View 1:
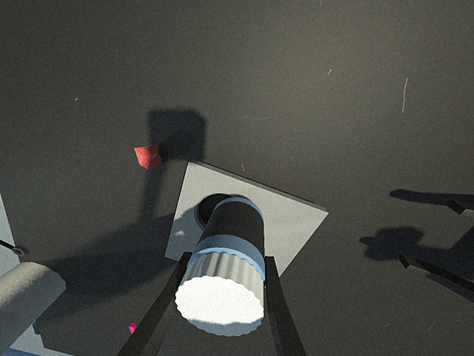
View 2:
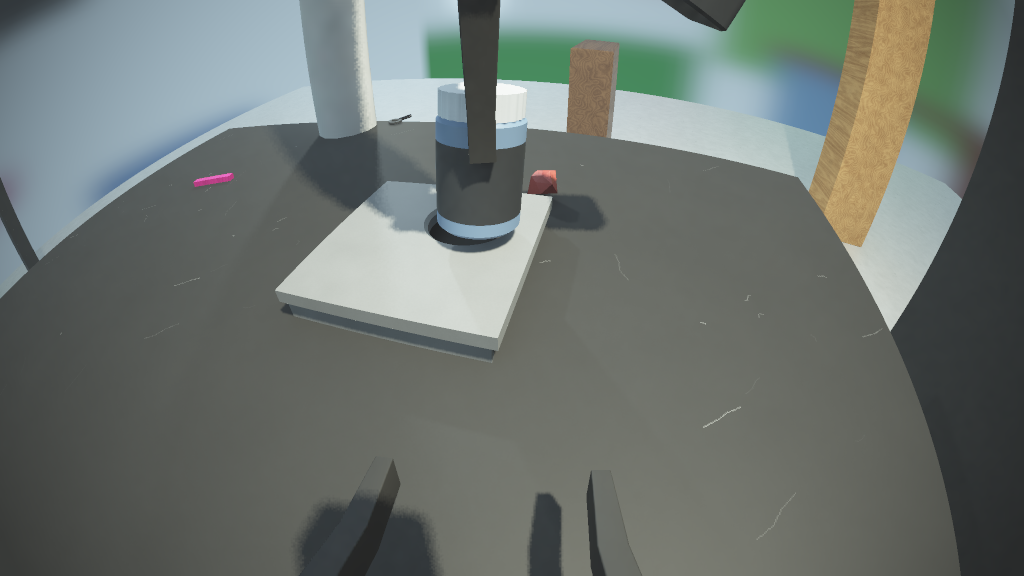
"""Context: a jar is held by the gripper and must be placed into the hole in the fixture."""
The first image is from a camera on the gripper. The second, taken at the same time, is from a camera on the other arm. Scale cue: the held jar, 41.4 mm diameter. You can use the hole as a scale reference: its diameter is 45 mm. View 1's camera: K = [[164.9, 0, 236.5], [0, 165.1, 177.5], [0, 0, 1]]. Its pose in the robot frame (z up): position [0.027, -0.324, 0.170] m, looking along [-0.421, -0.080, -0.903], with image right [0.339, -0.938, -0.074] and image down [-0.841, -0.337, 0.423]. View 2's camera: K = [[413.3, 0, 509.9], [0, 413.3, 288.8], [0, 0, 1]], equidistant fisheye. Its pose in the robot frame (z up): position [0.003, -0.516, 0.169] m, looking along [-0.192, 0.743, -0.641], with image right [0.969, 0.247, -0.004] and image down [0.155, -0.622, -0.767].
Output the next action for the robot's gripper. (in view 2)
Swing the jar's tail end 4.0° to the left and 3.4° nearer to the camera, pivoting on its leading end. Move the jar 5.1 mm to the left and 14.9 mm further from the camera. Then push it straight in.
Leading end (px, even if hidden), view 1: (237, 218)
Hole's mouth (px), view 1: (221, 217)
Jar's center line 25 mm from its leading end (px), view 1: (233, 240)
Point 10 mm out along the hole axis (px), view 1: (219, 224)
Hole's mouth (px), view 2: (468, 220)
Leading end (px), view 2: (478, 221)
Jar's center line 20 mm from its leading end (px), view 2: (479, 184)
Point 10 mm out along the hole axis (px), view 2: (467, 204)
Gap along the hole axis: 7.7 mm
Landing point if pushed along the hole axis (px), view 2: (479, 234)
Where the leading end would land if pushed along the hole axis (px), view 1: (238, 212)
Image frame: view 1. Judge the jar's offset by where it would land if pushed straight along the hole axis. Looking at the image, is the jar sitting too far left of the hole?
No
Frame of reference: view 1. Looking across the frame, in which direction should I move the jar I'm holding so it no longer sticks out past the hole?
To the left.
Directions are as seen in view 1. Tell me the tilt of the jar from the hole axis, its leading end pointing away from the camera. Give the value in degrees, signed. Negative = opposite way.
3.3
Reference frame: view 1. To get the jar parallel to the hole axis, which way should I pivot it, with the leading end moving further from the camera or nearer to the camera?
Nearer
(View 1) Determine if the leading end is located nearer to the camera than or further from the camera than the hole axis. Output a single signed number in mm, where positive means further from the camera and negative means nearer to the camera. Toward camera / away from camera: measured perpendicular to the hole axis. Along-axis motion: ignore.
-7.6
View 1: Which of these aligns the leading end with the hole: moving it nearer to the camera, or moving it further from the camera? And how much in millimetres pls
7.6 mm further
